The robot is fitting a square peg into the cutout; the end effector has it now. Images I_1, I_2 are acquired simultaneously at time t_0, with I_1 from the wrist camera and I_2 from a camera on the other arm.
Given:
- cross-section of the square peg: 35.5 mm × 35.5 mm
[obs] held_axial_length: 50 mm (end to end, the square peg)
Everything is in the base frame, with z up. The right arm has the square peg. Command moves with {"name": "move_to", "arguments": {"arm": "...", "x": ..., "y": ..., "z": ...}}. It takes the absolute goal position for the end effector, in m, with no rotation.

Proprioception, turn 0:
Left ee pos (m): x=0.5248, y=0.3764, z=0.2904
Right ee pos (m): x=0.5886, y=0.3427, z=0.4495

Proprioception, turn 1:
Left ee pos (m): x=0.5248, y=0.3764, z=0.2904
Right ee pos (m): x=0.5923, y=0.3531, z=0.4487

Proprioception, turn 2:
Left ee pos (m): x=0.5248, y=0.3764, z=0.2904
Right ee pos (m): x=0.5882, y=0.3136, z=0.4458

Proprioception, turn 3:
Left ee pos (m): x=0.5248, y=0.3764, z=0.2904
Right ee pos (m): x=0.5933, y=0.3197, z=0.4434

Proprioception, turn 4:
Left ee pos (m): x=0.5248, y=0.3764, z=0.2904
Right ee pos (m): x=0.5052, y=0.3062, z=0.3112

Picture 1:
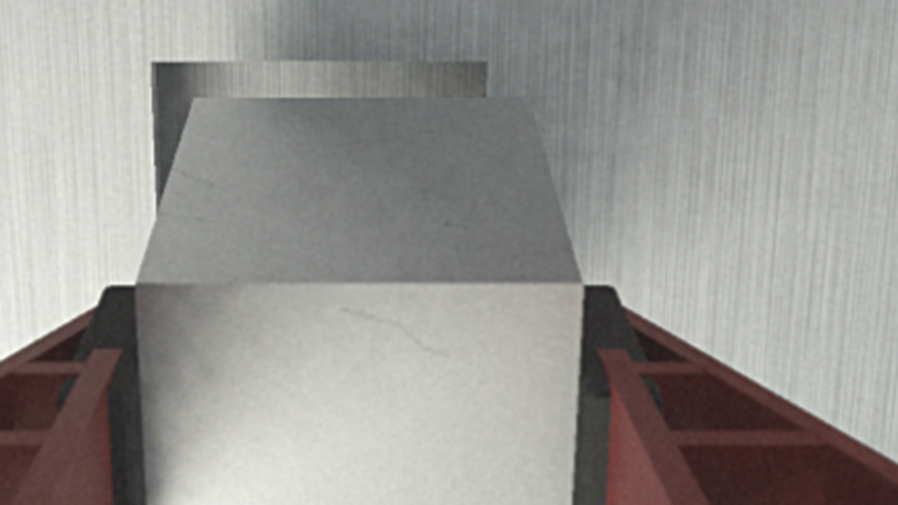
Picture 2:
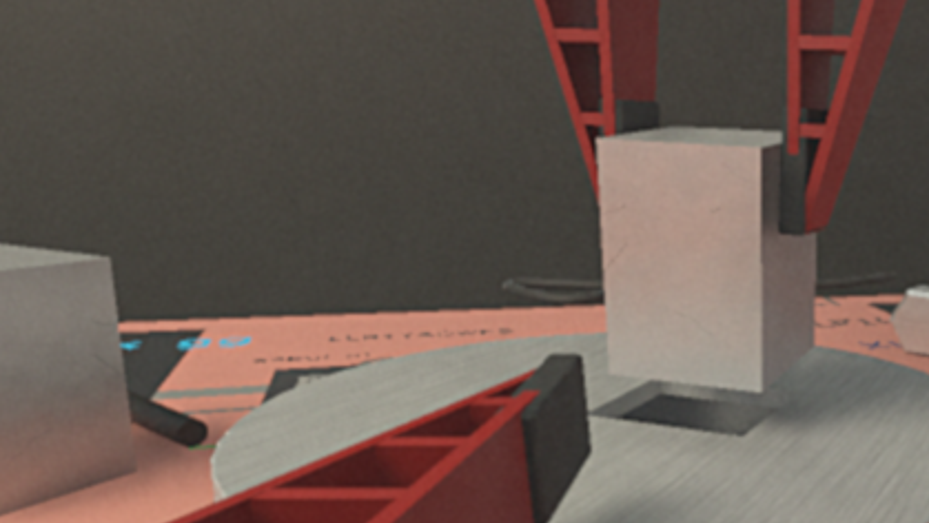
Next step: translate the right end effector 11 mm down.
{"name": "move_to", "arguments": {"arm": "right", "x": 0.5052, "y": 0.3062, "z": 0.3002}}
